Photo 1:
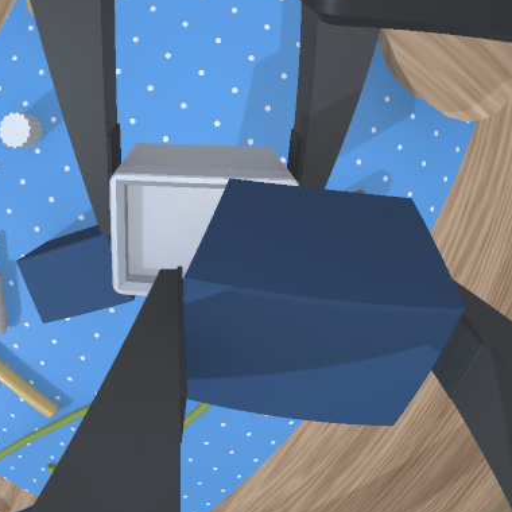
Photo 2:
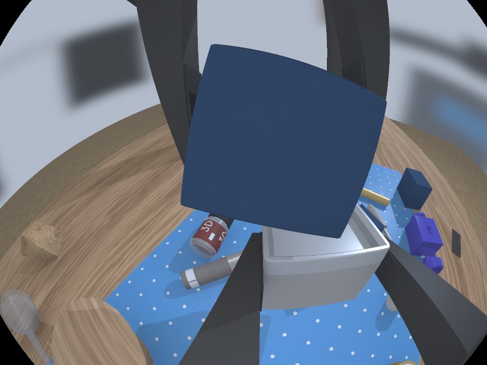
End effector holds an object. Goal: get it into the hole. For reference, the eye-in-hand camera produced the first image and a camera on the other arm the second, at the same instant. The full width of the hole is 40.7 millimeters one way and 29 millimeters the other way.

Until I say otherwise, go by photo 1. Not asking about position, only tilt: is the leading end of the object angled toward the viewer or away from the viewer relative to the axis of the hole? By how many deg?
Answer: 1 deg toward
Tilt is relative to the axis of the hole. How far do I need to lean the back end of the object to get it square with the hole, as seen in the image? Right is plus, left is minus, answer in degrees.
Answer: 15°
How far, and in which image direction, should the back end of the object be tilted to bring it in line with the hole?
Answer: 15° to the right
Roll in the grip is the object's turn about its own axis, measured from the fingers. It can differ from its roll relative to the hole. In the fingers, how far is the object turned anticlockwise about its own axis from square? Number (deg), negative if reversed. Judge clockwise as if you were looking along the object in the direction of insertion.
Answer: 1
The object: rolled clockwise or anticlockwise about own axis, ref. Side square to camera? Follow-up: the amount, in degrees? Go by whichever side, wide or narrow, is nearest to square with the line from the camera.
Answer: 11 deg clockwise
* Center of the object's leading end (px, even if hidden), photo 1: [311, 245]
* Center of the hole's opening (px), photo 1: [201, 243]
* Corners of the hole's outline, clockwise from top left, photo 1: [123, 187], [286, 192], [271, 291], [124, 284]
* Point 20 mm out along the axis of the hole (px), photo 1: [201, 285]
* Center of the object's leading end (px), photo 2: [263, 201]
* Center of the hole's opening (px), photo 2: [323, 223]
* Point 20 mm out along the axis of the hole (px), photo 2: [333, 175]
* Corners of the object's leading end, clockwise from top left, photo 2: [211, 174], [309, 197], [336, 238], [183, 205]
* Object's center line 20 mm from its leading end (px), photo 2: [281, 135]
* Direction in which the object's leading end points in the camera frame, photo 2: [-0.23, 0.92, 0.30]
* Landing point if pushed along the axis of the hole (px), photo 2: [261, 237]
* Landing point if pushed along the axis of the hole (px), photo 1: [297, 220]
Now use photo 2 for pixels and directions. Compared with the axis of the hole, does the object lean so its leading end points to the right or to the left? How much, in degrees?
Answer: 11 deg left
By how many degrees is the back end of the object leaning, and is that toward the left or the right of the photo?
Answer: 11°, toward the right.
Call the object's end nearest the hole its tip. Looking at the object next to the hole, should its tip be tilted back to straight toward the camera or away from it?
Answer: Its tip should be tilted back away from the camera.
